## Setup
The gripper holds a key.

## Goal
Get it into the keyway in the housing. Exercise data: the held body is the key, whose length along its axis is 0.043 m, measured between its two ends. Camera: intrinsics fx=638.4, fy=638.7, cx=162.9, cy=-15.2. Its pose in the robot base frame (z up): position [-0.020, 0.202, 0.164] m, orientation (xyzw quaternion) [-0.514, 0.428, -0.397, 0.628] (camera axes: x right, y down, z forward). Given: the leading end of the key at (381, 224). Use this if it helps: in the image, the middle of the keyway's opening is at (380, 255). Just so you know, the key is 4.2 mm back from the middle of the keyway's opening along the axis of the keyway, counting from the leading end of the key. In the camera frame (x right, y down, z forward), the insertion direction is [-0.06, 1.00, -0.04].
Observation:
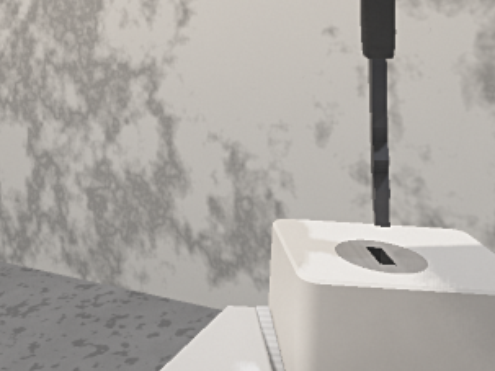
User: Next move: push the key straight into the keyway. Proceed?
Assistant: No. Tilt the key's tail end 4 degrees right, pivoting on its tip. Roll it 13 degrees counterclockwise, as seen from its tail end. Then slide it straight in.
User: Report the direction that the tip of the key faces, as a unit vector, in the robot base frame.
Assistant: [-0.01, 0.13, -0.99]
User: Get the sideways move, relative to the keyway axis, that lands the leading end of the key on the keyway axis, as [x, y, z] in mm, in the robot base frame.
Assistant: [0.0, 0.0, 0.0]
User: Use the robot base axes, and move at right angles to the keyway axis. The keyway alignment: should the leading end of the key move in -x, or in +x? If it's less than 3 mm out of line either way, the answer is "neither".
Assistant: neither
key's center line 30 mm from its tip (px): (375, 6)
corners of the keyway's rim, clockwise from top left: (365, 246), (381, 247), (397, 265), (379, 264)
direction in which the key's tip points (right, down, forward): [0.00, 1.00, -0.07]
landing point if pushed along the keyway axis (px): (380, 255)
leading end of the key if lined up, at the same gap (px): (381, 224)
